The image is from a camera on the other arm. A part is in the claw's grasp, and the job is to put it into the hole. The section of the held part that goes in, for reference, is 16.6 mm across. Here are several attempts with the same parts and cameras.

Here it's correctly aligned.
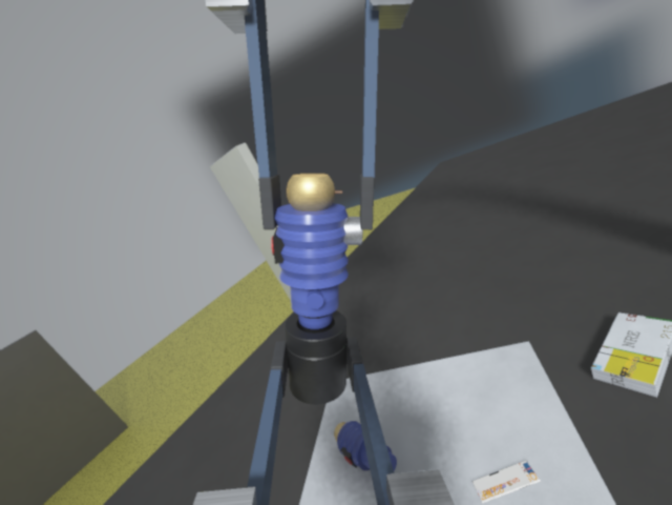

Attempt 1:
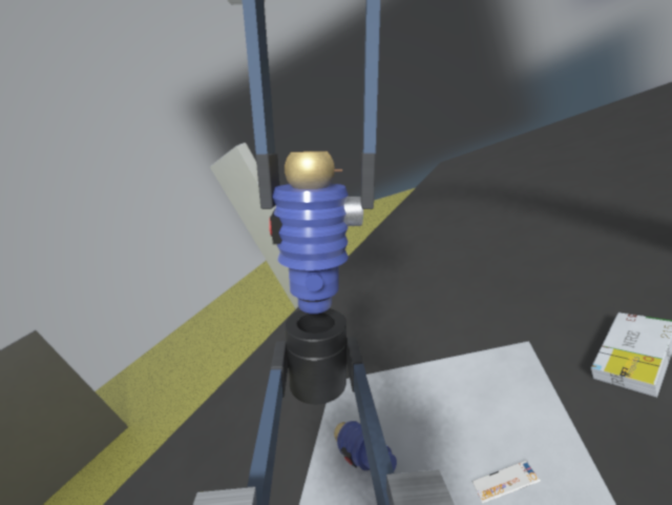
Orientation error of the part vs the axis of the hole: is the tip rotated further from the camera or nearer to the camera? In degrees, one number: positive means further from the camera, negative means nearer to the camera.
0
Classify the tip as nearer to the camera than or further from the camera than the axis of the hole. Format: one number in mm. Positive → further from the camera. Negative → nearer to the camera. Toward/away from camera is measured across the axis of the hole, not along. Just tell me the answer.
-1

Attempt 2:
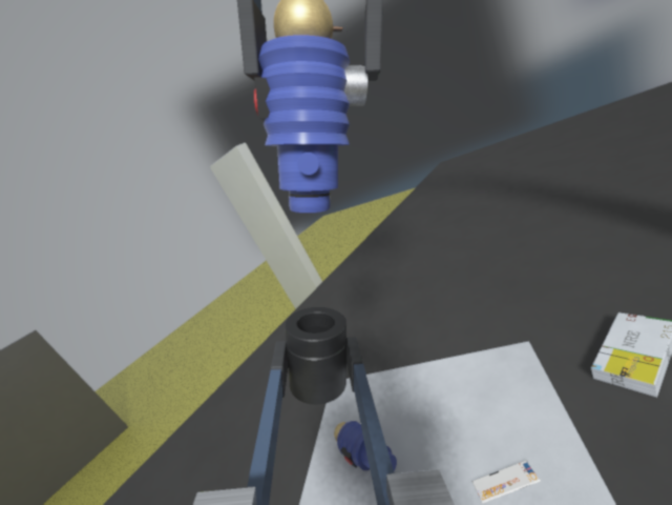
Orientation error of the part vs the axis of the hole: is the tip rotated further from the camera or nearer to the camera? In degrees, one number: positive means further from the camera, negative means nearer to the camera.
-2
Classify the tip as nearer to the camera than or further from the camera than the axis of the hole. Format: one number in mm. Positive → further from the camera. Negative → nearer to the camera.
-8

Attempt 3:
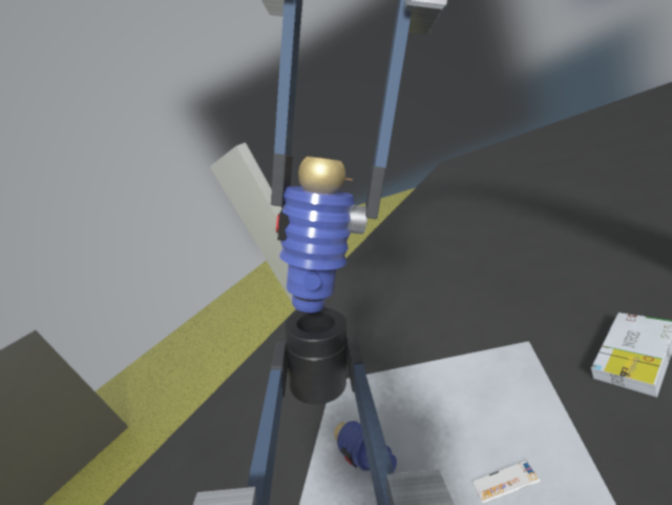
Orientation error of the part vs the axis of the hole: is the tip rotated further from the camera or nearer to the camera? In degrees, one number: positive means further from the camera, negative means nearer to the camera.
-2
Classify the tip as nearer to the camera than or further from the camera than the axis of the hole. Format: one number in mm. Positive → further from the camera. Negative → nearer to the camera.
3

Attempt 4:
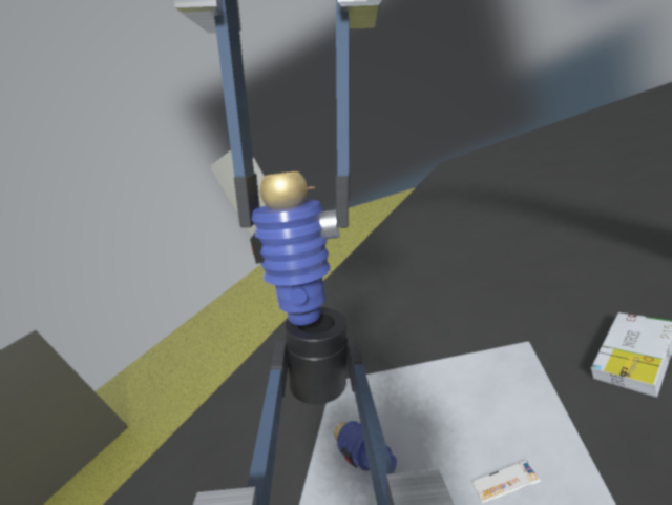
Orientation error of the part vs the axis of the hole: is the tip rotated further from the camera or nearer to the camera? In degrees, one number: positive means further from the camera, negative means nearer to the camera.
-1
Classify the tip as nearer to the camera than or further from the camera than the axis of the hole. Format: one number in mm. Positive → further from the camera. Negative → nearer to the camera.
3

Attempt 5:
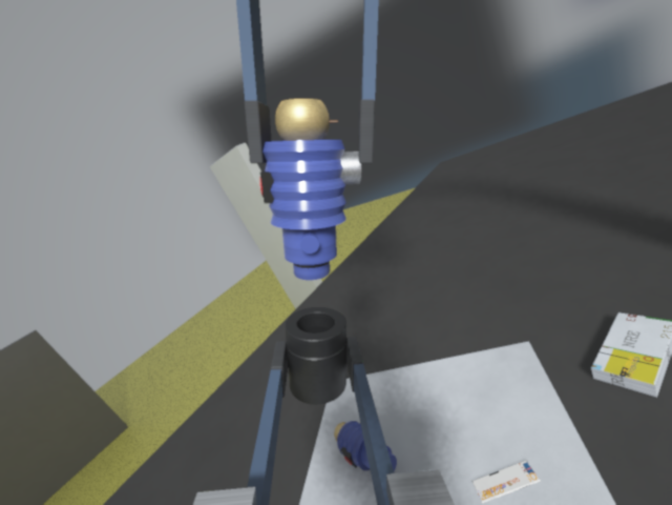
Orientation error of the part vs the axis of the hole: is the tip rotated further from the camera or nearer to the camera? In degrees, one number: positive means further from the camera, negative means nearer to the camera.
0
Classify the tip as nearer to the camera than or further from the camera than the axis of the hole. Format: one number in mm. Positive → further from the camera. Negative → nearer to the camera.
-5

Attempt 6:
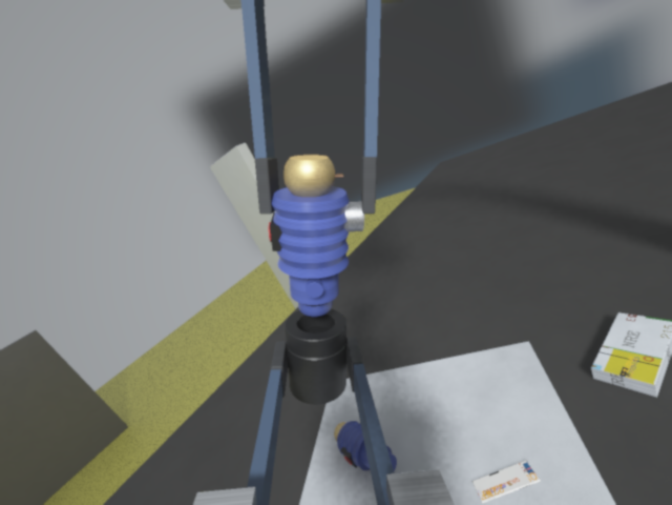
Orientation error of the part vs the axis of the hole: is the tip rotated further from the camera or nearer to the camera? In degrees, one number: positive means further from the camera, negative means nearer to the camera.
6
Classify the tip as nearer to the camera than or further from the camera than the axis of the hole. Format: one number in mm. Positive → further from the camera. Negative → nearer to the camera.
0

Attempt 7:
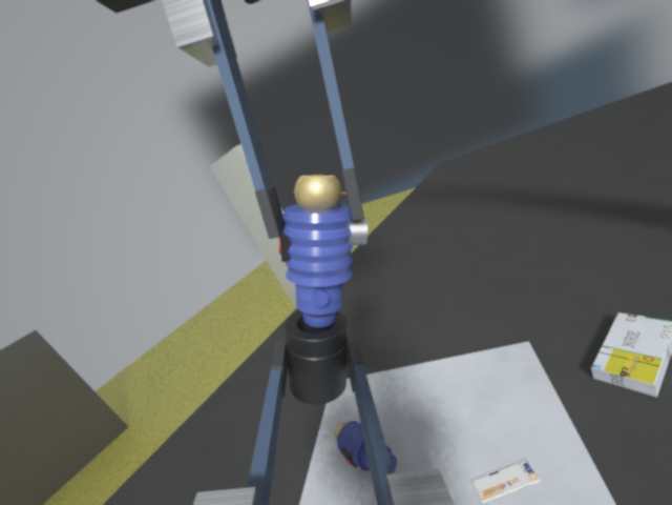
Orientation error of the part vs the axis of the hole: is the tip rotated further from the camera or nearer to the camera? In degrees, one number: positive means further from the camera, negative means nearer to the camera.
-2
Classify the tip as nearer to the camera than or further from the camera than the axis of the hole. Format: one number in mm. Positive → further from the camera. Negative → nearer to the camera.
2
